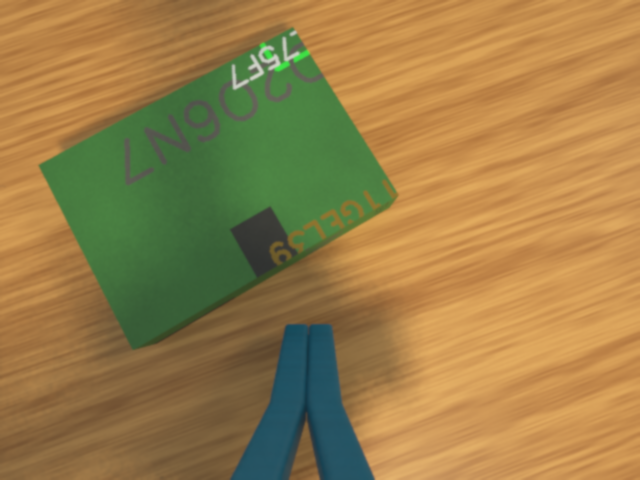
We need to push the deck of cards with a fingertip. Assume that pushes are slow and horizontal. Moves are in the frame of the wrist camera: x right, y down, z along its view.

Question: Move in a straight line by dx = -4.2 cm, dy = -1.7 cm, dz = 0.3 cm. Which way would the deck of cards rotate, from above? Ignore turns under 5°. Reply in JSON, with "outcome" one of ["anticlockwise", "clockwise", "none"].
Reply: {"outcome": "clockwise"}
